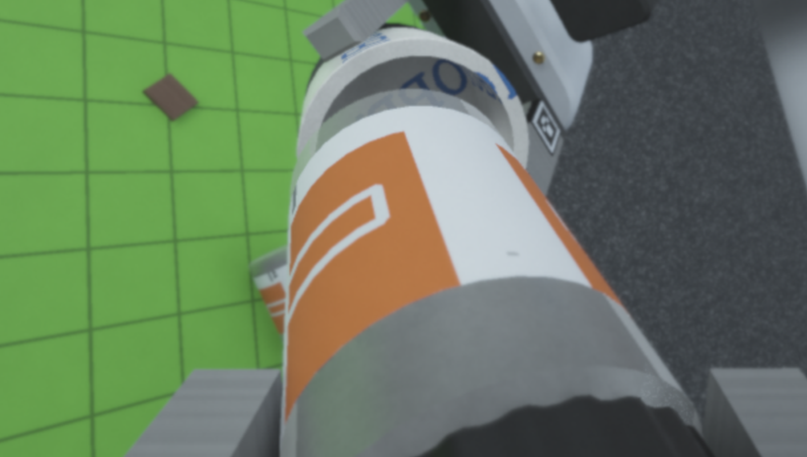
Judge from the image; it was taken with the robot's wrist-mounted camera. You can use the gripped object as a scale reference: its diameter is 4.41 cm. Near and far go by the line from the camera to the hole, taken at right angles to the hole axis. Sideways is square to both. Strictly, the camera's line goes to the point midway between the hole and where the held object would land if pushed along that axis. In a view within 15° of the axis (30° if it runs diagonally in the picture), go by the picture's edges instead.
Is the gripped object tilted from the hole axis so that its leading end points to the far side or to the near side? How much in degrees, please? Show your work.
If it were straight, the gripped object would be seen about 21° from end-on
It's seen about 32° from end-on
Its tail end leans 32 - 21 = 11° to the far side, so its leading end points to the near side
Answer: near side, 11°
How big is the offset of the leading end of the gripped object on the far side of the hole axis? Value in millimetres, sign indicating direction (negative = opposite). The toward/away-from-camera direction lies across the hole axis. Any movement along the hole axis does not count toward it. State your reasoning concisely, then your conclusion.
Leading end at (404, 186), hole at (419, 155)
Gap along the axis ≈ 27.3 mm
Pushed straight in, it lands at (389, 149)
Its miss has a component of 18.3 px to the near side
Scale that way ≈ 3.76 px/mm
Offset = 18.3 / 3.76 = 4.9 mm
Answer: -4.9
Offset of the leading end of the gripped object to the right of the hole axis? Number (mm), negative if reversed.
-6.1
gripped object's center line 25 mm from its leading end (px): (428, 263)
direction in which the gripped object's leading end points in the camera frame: [-0.28, -0.44, 0.85]
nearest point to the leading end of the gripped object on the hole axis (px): (441, 192)
